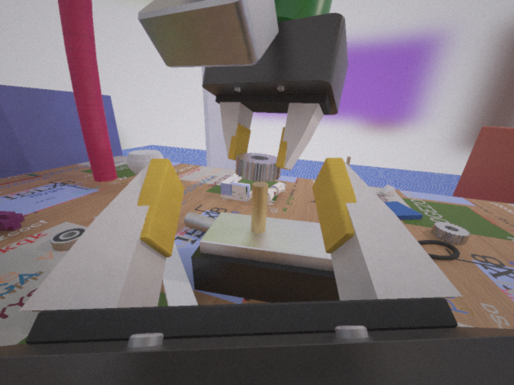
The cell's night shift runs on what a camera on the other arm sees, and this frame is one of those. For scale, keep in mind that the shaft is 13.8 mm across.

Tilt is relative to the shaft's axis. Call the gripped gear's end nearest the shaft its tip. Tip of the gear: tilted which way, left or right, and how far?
3° to the left
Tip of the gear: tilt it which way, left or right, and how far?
3° to the right
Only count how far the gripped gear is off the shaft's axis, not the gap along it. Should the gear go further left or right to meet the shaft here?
right
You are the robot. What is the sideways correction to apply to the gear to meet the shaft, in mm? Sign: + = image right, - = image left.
+2.5 mm
